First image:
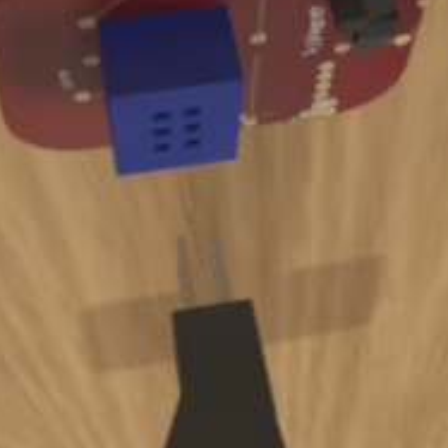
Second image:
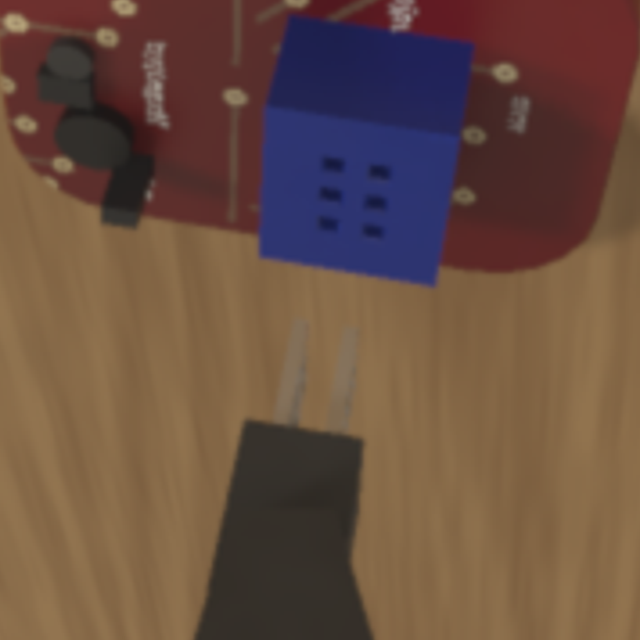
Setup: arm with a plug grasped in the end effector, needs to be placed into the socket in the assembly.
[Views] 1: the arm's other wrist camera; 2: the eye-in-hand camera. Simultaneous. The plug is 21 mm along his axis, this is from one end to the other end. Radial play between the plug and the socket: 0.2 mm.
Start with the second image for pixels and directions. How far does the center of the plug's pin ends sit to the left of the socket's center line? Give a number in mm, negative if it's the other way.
-0.2
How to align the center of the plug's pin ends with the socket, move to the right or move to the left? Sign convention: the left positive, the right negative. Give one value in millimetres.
+0.2
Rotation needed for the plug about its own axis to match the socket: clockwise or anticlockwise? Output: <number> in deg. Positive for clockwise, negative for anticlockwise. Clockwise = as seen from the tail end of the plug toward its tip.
+1
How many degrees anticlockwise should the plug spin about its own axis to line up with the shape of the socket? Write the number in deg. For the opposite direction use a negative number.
-1
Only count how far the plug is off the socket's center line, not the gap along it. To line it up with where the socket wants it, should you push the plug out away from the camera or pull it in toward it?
Push out
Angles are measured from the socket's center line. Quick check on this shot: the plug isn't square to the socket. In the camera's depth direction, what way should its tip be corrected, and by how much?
Away from the camera, 6°
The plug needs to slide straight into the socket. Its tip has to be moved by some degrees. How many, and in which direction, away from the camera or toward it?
6 degrees, away from the camera.
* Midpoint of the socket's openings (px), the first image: (177, 130)
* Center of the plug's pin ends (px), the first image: (197, 253)
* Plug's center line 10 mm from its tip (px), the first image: (213, 339)
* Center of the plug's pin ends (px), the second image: (325, 352)
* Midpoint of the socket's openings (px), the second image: (353, 200)
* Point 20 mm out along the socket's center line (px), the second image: (308, 418)
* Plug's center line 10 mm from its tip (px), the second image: (300, 480)
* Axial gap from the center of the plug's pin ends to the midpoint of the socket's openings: 14.8 mm
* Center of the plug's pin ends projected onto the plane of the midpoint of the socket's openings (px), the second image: (357, 195)
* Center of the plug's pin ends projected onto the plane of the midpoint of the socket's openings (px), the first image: (174, 133)
